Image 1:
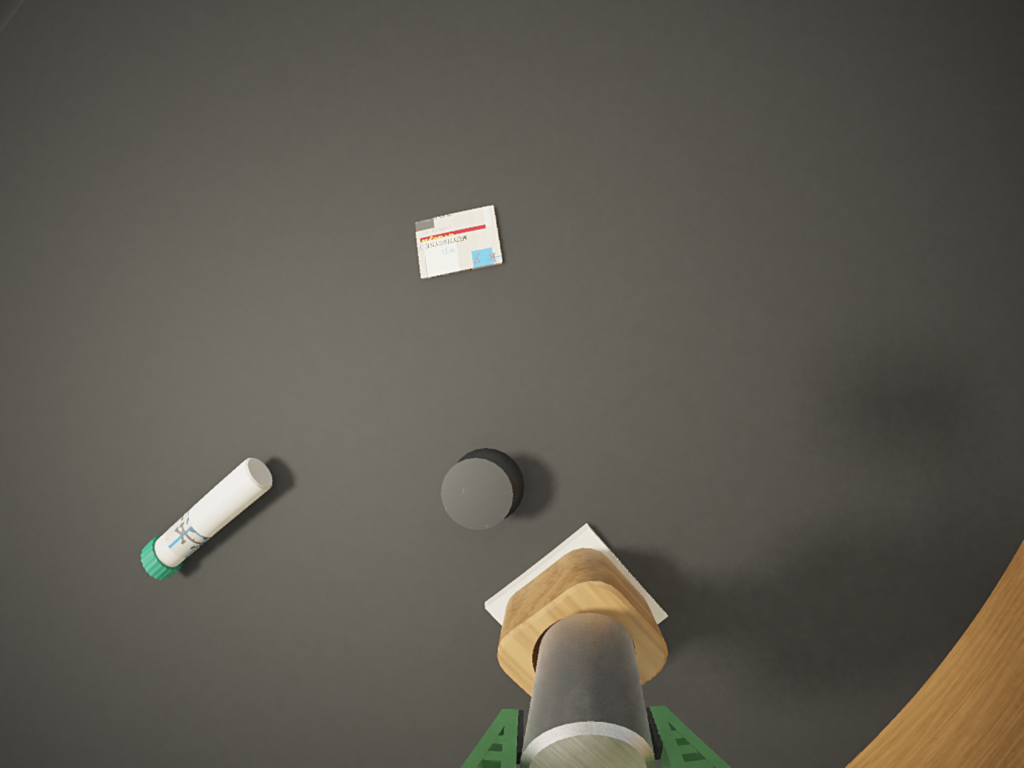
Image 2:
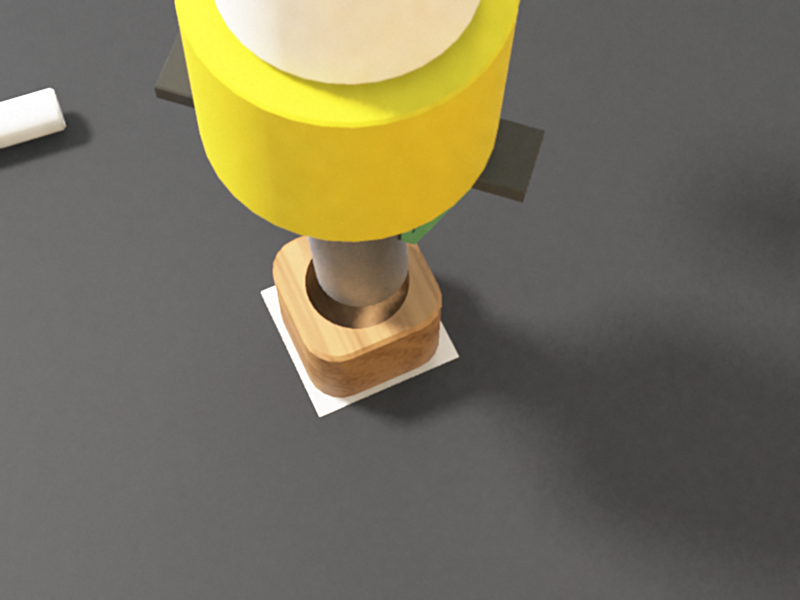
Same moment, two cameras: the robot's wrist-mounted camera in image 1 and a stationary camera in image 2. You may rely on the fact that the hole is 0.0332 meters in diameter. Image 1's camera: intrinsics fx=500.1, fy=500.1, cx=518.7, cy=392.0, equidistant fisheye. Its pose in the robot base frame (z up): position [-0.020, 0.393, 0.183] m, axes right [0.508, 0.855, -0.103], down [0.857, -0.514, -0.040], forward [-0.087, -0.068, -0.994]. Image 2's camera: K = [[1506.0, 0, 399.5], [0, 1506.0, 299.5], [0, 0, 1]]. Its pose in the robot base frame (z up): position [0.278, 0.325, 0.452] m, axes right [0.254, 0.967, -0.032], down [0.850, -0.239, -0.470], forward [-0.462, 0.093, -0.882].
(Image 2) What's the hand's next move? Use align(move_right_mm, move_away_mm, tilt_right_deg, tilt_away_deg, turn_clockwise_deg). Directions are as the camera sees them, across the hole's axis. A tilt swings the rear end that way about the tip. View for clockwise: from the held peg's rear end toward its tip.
align(-1.9, -3.6, 3, -1, 0)
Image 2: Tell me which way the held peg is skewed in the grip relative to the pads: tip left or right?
right
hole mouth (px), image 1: [583, 658]
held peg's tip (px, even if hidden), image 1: [586, 650]
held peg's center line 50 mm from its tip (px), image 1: [587, 754]
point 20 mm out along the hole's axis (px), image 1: [588, 693]
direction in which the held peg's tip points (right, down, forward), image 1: [0.11, -0.02, 0.99]
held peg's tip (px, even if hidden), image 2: [362, 267]
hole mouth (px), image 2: [357, 280]
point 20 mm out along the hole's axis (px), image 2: [355, 253]
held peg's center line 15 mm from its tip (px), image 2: [358, 245]
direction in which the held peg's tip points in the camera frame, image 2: [0.06, 0.42, 0.90]
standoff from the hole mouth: 1.8 mm
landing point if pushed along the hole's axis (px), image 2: [362, 269]
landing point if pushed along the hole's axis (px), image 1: [586, 647]
